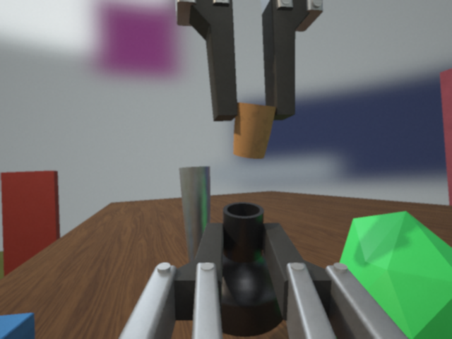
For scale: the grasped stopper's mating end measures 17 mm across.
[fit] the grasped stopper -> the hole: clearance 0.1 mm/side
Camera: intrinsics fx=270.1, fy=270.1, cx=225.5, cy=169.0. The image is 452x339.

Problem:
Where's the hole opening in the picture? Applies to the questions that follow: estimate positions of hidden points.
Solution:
(243,209)

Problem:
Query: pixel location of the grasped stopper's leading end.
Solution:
(248,155)

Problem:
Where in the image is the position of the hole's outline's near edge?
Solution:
(243,216)

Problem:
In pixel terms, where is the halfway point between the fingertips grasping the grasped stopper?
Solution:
(253,118)

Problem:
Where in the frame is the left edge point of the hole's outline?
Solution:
(226,209)

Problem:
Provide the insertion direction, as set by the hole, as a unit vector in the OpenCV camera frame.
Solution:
[0.00, 0.97, 0.25]

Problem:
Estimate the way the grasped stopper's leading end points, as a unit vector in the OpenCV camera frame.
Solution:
[-0.12, 0.97, 0.23]

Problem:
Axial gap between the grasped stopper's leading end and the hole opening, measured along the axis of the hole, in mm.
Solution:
29.9 mm

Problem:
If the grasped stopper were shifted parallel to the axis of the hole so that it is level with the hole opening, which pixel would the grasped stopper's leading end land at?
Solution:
(247,214)

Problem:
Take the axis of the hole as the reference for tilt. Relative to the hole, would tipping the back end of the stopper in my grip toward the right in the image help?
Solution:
No

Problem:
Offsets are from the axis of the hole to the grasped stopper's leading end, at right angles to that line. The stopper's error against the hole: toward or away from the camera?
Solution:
Toward

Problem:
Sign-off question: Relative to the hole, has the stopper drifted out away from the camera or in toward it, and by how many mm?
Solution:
In toward the camera, 5.9 mm

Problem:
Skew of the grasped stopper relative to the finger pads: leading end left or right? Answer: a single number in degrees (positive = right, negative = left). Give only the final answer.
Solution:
-7
